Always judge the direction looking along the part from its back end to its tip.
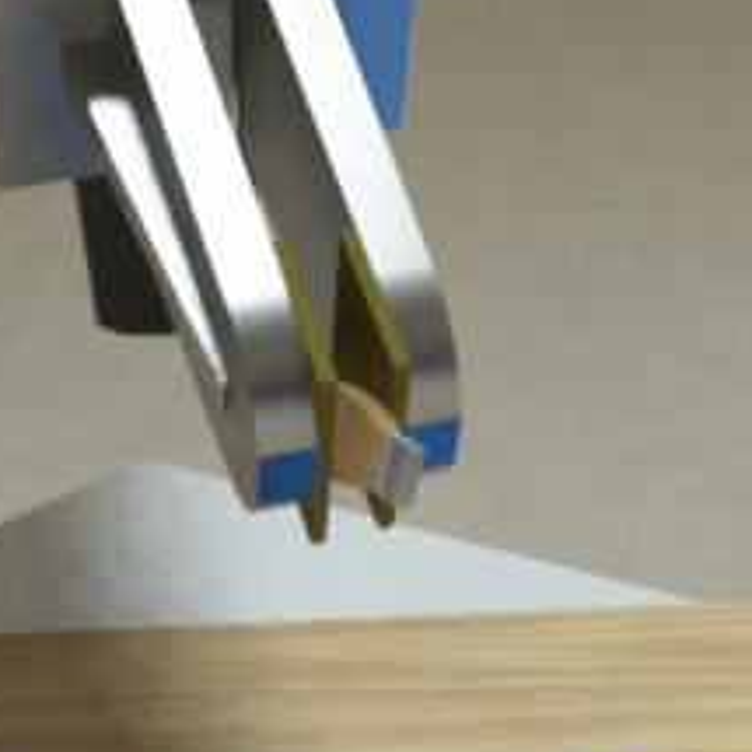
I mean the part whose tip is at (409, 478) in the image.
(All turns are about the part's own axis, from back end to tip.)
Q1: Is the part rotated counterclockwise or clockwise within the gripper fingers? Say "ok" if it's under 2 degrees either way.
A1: counterclockwise
